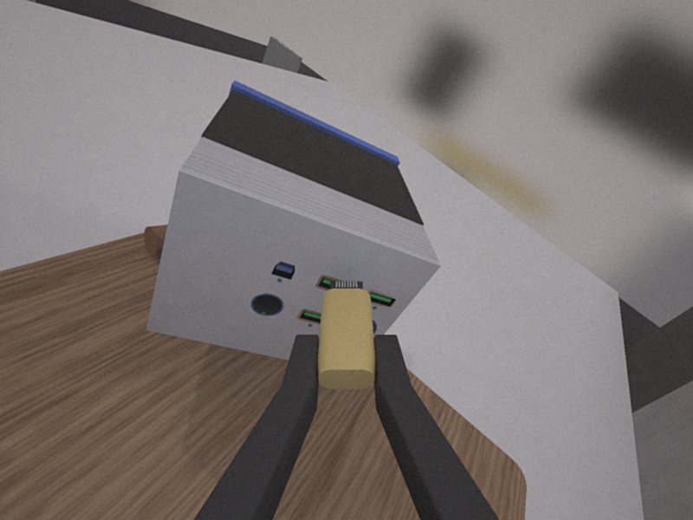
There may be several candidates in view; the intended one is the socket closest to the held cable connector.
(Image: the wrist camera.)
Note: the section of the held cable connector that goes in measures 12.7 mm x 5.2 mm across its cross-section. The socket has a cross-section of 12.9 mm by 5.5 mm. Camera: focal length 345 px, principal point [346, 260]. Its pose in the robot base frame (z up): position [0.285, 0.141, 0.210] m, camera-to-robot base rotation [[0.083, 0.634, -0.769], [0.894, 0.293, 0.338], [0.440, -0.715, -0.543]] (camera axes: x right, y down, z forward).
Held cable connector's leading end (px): [346, 285]
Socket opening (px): [335, 285]
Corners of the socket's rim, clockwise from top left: [323, 276], [351, 285], [346, 294], [318, 285]
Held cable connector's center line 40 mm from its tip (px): [346, 373]
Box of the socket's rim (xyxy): [318, 276, 351, 294]
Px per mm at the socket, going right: 2.4
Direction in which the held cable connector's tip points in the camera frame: [0.00, -0.60, 0.80]
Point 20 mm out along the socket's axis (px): [337, 323]
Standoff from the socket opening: 0.52 cm
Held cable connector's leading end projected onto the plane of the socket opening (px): [345, 276]
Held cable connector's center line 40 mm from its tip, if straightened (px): [356, 376]

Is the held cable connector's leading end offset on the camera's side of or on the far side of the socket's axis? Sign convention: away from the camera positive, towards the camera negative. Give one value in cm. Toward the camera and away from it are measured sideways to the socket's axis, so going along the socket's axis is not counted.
-0.43

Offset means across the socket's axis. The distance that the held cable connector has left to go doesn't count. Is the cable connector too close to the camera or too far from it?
Too close

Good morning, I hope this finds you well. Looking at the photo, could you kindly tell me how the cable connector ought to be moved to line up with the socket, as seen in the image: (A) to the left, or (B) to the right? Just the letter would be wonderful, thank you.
A

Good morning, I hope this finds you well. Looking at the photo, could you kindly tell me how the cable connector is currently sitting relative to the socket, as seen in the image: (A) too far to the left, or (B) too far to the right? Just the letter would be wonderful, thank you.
B

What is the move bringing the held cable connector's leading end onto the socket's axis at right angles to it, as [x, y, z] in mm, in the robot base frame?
[0.0, -1.9, -6.0]

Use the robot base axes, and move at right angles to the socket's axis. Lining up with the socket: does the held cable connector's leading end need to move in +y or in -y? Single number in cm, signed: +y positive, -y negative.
-0.19

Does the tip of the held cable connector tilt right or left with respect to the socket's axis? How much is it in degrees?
Right, 4 degrees

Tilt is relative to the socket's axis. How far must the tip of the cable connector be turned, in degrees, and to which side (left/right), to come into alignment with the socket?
4 degrees, left

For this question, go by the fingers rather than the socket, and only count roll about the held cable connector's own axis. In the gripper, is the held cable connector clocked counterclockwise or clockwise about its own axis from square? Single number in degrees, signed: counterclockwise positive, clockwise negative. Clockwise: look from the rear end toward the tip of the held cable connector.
0

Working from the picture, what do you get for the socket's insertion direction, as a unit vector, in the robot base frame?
[-1.00, 0.01, 0.00]

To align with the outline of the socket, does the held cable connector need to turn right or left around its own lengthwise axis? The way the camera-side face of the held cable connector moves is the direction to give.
Right
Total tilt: 5 degrees
